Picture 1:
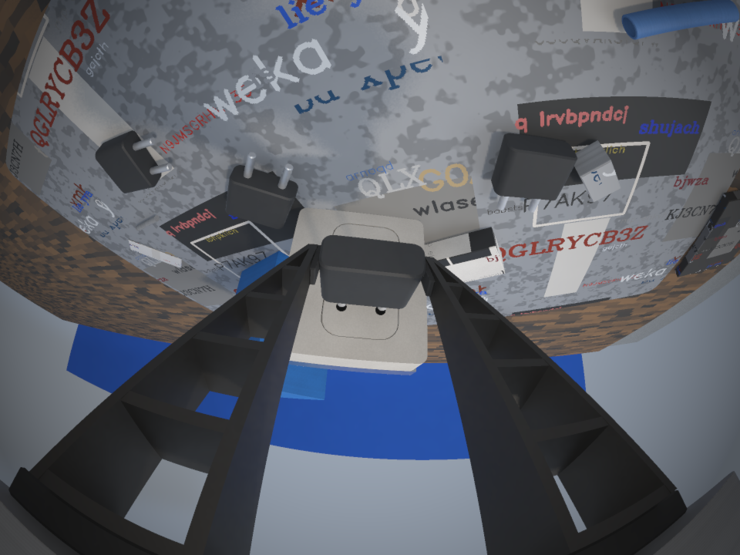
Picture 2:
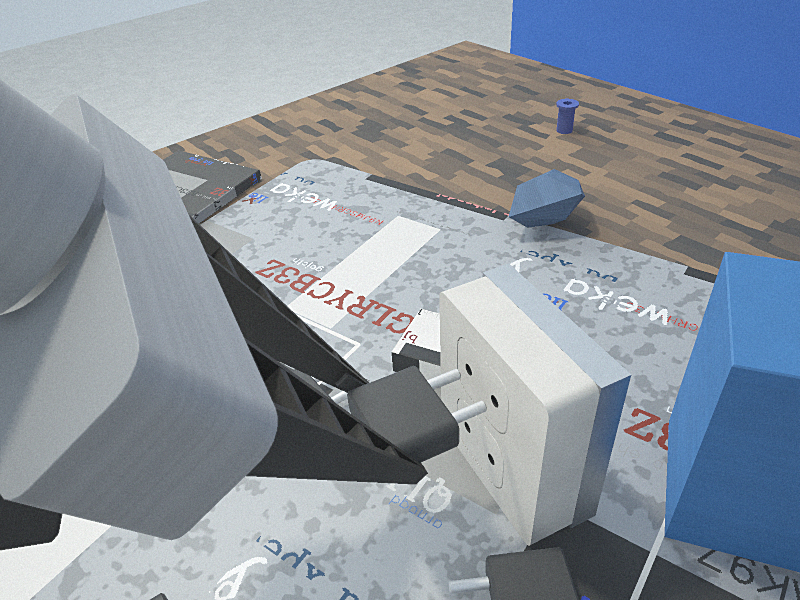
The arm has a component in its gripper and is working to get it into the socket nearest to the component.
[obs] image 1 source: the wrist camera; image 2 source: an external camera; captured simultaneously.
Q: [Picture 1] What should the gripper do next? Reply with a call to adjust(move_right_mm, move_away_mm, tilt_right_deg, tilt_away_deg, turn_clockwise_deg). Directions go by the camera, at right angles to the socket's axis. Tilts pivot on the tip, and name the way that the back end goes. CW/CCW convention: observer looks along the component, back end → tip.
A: adjust(0.0, 0.0, 0, 0, 0)

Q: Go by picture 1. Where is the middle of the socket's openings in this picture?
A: (361, 308)

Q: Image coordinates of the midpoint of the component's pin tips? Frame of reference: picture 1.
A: (361, 304)

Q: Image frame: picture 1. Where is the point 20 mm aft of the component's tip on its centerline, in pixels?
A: (366, 286)

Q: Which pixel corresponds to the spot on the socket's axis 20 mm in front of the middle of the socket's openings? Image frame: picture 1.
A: (365, 291)

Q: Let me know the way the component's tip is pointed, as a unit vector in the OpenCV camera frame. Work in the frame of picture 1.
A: [-0.10, 0.47, 0.88]

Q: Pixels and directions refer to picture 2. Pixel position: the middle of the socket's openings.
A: (481, 385)

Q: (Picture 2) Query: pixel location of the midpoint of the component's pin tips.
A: (471, 389)

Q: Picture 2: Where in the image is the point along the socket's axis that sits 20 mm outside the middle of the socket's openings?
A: (435, 403)

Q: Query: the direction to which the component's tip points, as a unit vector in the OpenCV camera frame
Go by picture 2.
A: [0.90, -0.32, 0.30]

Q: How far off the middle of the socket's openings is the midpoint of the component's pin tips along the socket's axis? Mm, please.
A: 4.5 mm

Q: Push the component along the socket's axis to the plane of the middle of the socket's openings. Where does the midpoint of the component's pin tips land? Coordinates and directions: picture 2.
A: (481, 385)

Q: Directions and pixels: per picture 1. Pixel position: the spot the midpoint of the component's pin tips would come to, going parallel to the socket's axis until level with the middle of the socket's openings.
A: (361, 308)
